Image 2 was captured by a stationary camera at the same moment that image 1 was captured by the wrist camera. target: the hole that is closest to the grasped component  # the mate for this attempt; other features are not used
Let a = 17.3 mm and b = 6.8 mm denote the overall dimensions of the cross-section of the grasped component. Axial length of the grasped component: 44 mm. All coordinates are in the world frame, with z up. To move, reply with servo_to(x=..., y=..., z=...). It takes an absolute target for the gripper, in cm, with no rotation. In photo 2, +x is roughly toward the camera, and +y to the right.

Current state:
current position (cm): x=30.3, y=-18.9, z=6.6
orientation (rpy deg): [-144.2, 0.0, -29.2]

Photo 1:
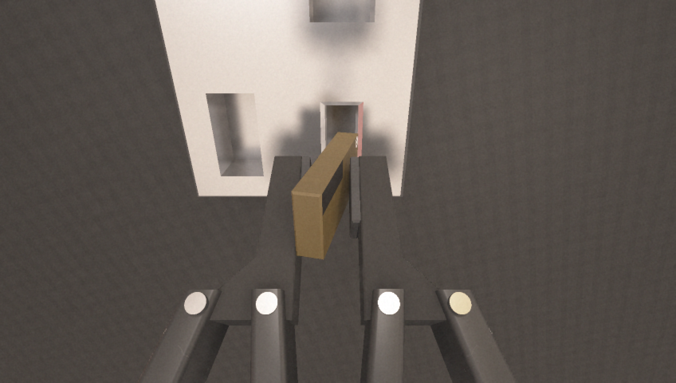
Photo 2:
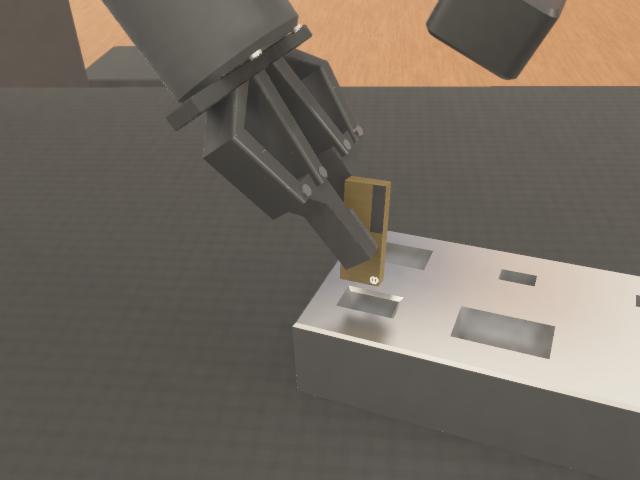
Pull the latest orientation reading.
[-144.2, 0.0, -29.2]
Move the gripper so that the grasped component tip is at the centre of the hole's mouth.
servo_to(x=30.3, y=-18.5, z=5.4)
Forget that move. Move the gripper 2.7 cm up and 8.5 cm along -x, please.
servo_to(x=21.8, y=-18.9, z=9.3)
